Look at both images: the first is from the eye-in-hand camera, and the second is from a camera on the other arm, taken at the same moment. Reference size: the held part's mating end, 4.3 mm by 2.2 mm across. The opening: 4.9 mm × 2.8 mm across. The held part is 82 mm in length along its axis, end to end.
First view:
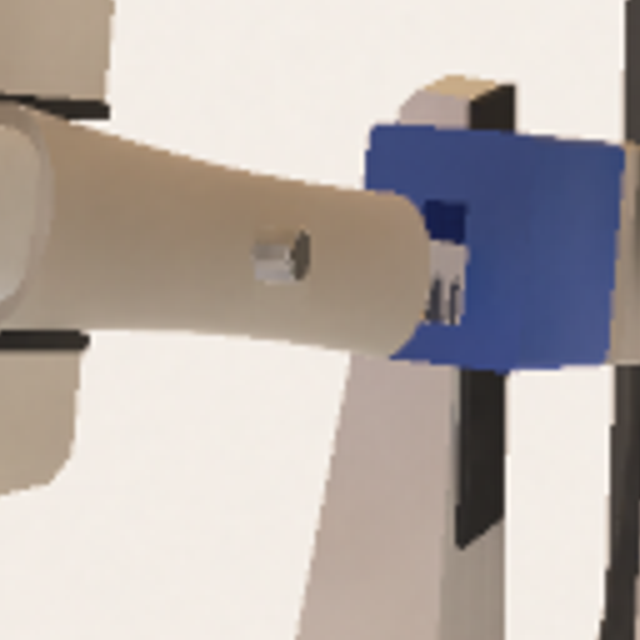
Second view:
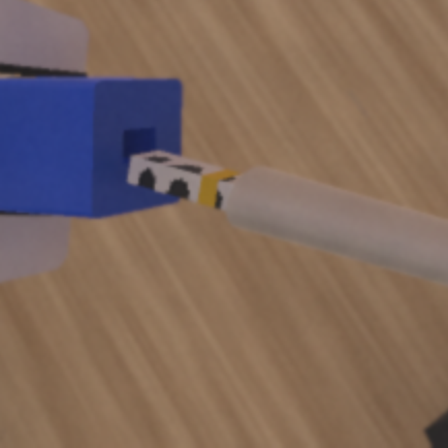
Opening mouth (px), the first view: (441, 244)
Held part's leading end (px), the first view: (446, 284)
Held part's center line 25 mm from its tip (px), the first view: (286, 260)
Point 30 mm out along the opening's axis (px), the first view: (132, 237)
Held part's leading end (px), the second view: (142, 165)
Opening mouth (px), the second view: (139, 145)
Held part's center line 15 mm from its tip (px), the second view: (302, 211)
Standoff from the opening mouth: 2 mm
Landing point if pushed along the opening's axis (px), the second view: (125, 164)
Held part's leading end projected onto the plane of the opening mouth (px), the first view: (461, 284)
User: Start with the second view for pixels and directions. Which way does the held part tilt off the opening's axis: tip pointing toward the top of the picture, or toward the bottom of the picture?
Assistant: Up
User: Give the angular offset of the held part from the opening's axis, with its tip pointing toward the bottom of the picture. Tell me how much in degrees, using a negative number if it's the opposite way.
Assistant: -10.8
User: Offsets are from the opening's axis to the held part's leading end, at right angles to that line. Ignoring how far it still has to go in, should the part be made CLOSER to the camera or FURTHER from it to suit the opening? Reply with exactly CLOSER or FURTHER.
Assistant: FURTHER
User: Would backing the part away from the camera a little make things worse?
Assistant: No
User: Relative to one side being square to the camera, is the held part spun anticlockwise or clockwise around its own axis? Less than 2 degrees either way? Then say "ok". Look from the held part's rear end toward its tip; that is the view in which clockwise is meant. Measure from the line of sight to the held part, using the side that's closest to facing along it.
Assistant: Anticlockwise
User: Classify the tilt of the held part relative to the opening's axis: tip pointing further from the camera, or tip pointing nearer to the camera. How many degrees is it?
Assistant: 4.9 degrees nearer
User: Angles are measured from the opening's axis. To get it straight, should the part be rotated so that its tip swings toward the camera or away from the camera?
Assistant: Away from the camera
